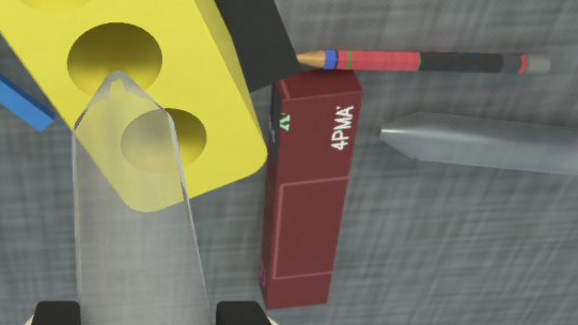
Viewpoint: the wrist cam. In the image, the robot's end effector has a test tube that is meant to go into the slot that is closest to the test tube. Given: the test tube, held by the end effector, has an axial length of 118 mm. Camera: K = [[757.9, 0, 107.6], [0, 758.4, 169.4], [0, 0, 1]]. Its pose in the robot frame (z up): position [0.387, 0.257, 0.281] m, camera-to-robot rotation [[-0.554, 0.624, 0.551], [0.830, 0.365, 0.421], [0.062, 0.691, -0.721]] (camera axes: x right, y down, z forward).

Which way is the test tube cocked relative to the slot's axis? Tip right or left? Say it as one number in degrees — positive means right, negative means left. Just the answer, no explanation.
0
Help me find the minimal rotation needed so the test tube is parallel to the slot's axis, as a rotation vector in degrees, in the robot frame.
[0, 0, 0]
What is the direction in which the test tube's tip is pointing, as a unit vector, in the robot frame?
[0.00, 0.00, -1.00]
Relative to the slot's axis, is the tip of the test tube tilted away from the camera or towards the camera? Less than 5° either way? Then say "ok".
ok
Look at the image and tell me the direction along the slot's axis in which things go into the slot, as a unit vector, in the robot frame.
[0.00, 0.00, -1.00]
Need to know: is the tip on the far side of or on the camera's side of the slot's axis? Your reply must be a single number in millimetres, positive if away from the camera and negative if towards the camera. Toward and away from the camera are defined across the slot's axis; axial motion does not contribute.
+0.2
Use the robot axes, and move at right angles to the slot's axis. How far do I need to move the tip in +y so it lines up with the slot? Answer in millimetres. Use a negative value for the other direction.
-0.2
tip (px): (116, 80)
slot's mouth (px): (114, 63)
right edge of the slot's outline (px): (162, 57)
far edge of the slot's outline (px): (119, 100)
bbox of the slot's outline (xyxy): [67, 22, 162, 100]
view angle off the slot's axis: 36°
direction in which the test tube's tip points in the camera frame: [-0.06, -0.69, 0.72]
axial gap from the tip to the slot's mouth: 6.8 mm
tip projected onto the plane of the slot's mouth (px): (115, 64)
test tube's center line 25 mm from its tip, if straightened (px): (124, 148)
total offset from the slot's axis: 0.3 mm
